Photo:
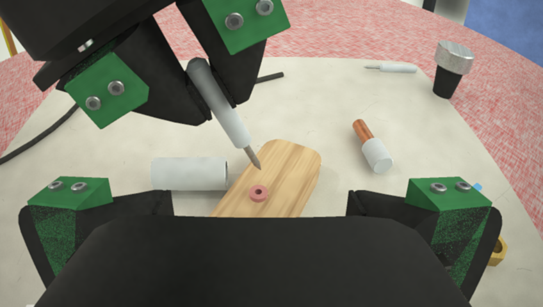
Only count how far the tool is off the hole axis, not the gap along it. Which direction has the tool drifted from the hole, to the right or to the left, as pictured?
It has drifted to the right.
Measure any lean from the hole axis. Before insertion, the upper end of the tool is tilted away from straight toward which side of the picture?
Left
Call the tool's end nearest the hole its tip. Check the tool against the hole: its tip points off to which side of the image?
Right
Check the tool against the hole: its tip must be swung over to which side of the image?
Left
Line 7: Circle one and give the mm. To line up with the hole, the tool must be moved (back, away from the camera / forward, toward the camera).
Forward, toward the camera, 4.5 mm
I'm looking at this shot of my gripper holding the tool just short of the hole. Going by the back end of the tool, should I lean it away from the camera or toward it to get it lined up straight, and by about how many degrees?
Away from the camera, 4°
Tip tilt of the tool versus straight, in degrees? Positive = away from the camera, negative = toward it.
+4°
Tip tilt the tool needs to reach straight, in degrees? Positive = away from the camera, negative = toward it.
-4°
